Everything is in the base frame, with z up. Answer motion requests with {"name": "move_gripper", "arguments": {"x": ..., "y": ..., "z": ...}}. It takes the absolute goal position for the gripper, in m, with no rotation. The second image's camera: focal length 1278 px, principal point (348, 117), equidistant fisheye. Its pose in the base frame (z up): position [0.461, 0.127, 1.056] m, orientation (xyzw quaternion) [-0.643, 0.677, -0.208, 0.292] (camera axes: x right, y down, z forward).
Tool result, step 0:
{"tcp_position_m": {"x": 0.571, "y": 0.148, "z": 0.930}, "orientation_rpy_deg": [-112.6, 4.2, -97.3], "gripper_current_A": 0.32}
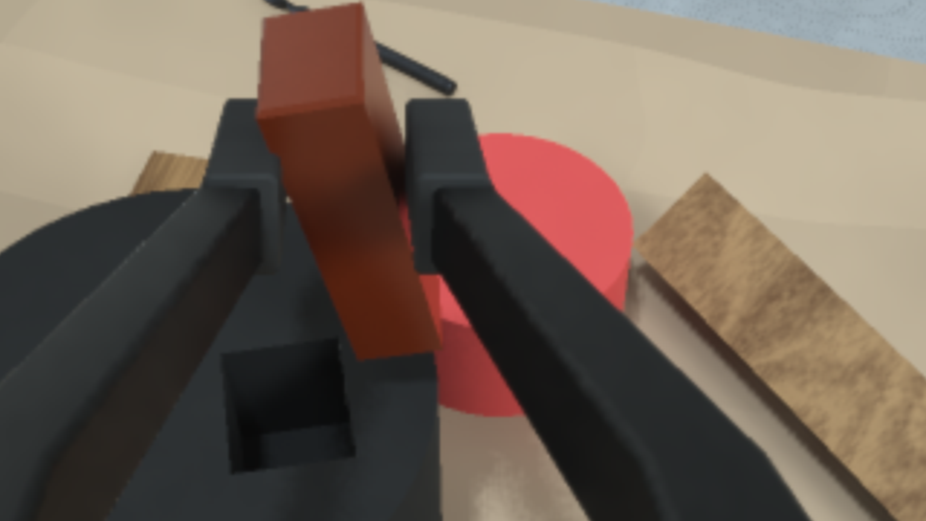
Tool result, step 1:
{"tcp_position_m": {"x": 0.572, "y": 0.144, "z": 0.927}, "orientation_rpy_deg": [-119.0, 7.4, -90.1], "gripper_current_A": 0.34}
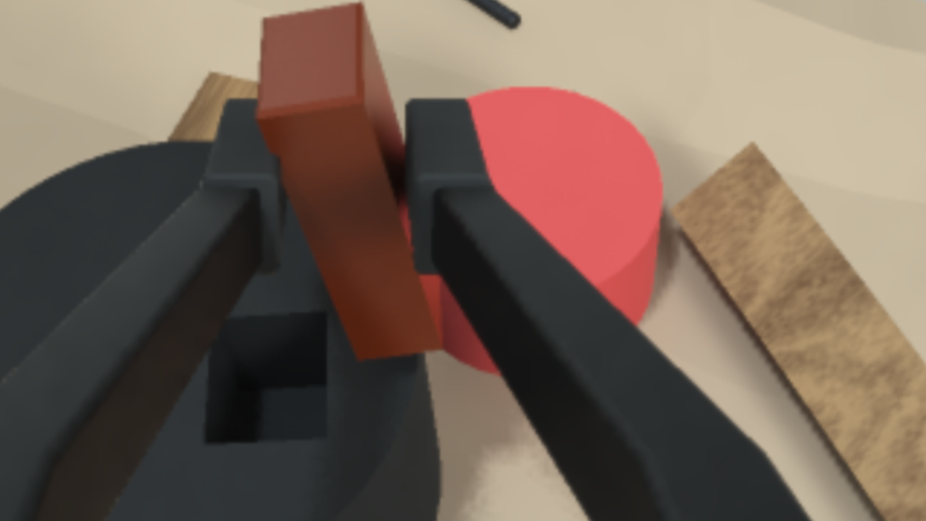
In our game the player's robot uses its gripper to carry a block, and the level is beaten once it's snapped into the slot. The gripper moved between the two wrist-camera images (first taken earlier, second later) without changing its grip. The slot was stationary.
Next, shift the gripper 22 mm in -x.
{"name": "move_gripper", "arguments": {"x": 0.550, "y": 0.144, "z": 0.927}}
